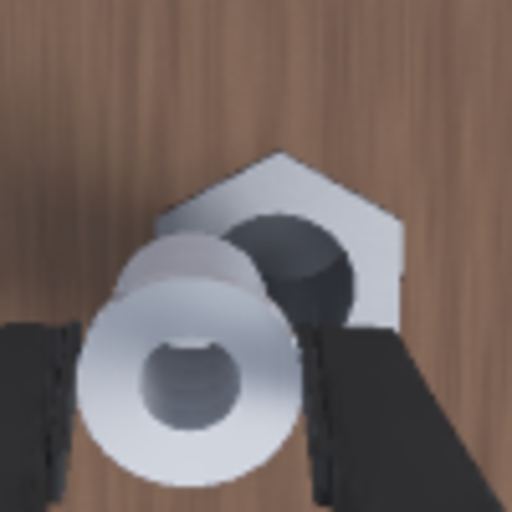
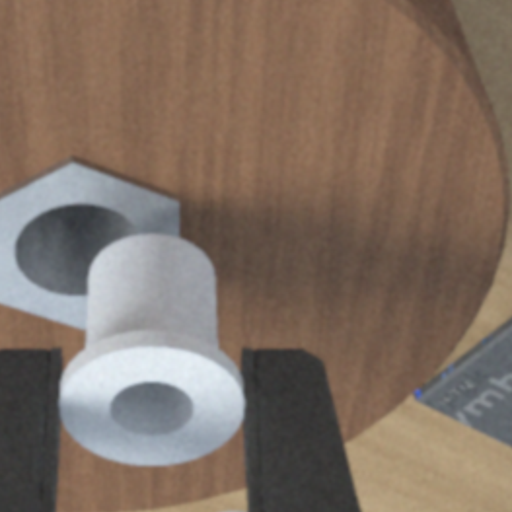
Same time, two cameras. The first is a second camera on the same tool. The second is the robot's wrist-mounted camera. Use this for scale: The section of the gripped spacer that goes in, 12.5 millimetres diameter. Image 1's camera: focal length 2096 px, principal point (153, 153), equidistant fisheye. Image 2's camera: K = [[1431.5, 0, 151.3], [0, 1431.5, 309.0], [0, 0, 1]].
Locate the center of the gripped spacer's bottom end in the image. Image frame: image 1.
(190, 305)
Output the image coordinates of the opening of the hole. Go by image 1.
(278, 287)
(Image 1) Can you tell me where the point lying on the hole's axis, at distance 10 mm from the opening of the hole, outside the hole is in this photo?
(274, 330)
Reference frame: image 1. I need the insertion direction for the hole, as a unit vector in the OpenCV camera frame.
[0.09, -0.28, 0.95]
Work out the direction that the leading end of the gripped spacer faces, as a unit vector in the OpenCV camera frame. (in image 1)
[0.02, -0.29, 0.96]
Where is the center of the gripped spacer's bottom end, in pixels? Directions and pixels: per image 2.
(151, 279)
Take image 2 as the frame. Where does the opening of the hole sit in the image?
(78, 251)
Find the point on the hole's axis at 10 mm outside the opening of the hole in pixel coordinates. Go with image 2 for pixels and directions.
(82, 323)
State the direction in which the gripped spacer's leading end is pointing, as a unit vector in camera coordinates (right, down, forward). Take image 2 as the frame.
[0.00, -0.72, 0.69]
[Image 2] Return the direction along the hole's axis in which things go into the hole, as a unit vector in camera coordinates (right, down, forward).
[-0.07, -0.72, 0.69]
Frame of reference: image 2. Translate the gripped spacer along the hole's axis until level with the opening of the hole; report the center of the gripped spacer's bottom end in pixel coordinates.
(148, 246)
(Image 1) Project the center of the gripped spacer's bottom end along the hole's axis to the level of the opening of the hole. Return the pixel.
(194, 285)
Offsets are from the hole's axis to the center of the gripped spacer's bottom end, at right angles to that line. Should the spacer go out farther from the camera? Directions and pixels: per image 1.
No
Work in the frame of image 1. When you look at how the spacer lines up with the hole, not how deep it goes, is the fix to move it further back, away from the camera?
No
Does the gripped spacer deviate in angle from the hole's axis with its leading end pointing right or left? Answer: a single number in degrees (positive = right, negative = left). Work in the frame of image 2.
+4
